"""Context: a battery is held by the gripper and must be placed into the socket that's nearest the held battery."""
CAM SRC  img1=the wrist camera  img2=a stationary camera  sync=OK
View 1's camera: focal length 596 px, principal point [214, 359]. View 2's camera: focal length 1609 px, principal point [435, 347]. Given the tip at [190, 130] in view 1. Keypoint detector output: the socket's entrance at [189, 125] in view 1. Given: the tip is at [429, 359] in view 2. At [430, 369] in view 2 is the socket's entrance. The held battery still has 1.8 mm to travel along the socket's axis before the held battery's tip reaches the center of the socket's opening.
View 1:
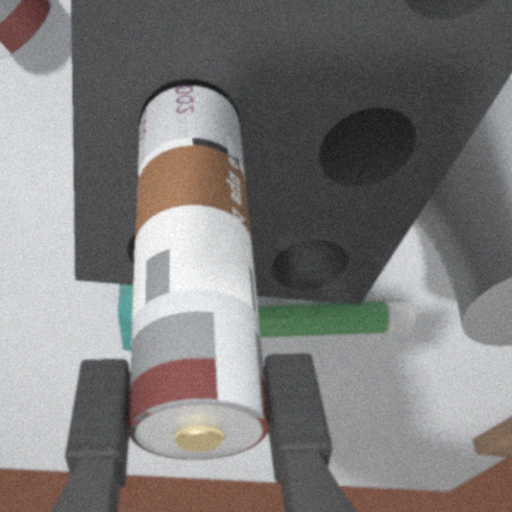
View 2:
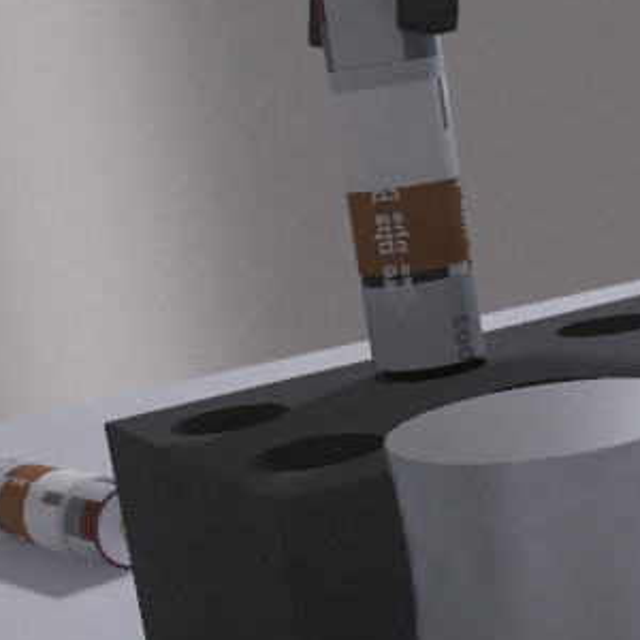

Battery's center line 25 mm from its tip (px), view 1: [192, 216]
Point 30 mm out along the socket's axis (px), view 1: [192, 229]
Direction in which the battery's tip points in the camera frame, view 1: [-0.04, -0.85, 0.53]
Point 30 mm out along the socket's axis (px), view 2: [405, 210]
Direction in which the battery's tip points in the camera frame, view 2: [0.15, 0.98, 0.17]
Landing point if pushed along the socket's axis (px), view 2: [430, 369]
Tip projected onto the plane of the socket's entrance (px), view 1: [189, 125]
